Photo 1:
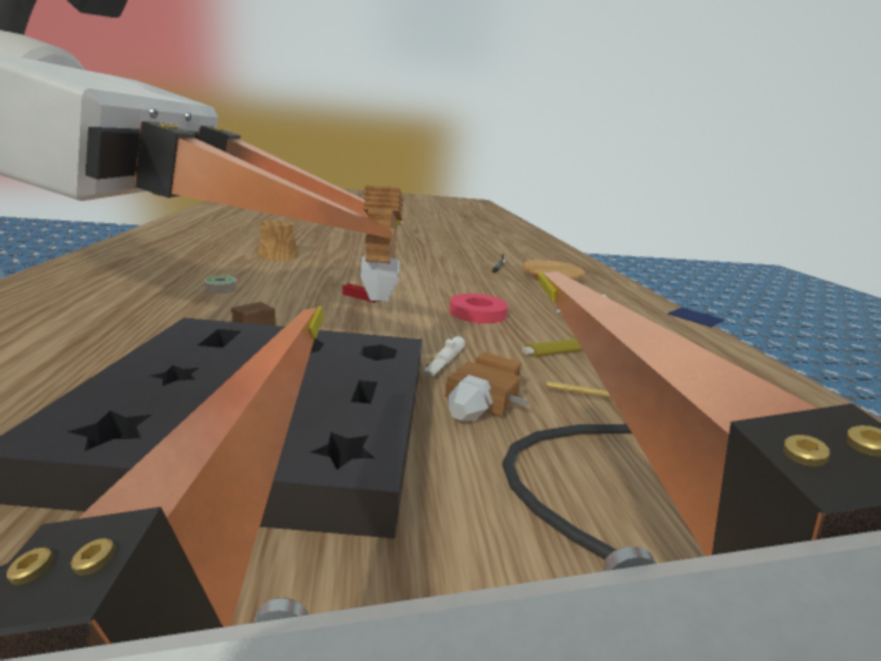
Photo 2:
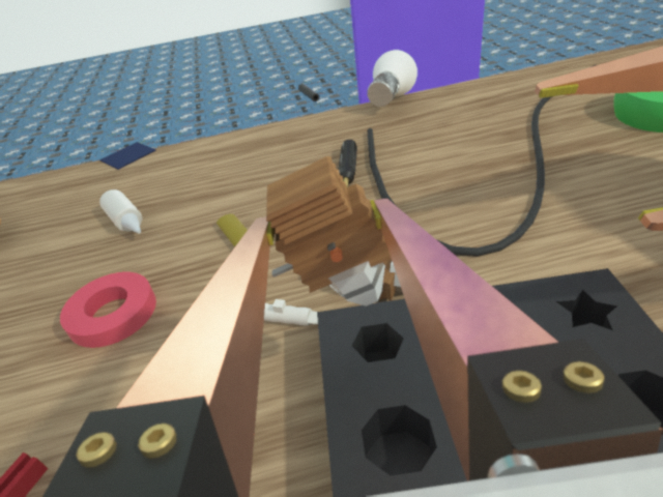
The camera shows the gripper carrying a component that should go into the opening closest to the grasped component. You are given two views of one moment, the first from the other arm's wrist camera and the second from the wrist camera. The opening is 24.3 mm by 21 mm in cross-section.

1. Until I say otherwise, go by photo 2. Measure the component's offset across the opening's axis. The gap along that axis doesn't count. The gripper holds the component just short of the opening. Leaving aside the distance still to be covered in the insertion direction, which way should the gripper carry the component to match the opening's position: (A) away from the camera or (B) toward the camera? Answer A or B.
A

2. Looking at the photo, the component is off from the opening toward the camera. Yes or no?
Yes

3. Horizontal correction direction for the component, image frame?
right

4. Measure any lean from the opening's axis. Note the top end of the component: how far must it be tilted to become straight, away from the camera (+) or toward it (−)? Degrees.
4°

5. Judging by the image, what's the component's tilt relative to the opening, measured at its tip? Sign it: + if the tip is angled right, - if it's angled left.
19°

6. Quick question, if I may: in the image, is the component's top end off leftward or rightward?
It is off 19° leftward.

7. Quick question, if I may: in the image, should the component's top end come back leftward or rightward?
It should come back 19° rightward.
